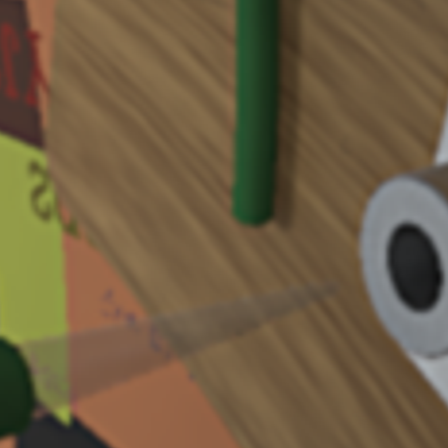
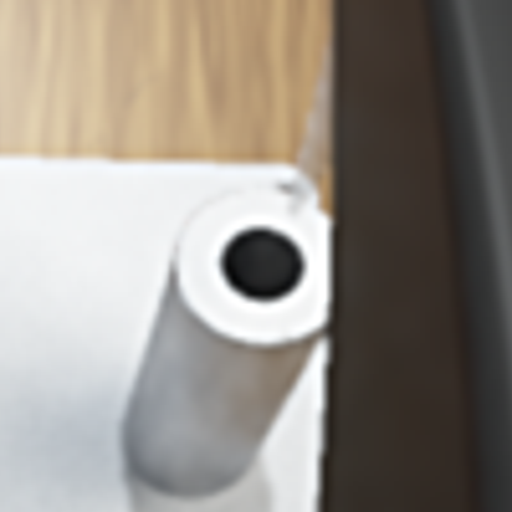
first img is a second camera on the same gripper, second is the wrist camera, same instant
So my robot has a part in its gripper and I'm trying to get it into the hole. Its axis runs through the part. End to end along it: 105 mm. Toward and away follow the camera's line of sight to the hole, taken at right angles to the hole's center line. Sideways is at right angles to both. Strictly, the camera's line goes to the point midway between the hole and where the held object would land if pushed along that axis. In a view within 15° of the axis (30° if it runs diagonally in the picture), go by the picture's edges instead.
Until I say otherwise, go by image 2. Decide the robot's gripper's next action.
It's lined up and straight, so slide it straight in.
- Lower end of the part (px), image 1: (335, 286)
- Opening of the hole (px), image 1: (414, 268)
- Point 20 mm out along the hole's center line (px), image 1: (292, 306)
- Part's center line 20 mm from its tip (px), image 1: (199, 329)
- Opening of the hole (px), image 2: (262, 264)
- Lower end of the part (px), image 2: (293, 211)
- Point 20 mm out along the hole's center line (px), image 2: (294, 184)
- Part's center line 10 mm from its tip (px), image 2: (311, 168)
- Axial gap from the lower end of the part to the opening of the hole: 13.6 mm
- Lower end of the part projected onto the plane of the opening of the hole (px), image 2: (271, 264)
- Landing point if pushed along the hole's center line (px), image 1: (416, 260)
